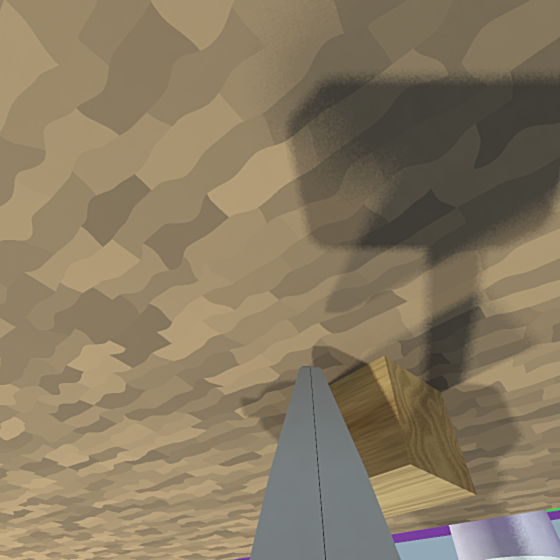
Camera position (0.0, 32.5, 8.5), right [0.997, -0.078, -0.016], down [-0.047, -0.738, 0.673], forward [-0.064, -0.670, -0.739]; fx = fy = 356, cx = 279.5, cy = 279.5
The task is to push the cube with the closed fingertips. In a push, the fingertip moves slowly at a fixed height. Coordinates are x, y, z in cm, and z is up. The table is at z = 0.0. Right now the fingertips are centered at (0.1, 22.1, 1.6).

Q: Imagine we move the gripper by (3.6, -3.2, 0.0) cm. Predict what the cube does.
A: It slides, and turns clockwise by about 40° (seen from above).

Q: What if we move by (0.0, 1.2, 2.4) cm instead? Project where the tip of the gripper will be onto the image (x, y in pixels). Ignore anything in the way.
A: (312, 421)

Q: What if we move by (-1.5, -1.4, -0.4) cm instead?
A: (270, 382)
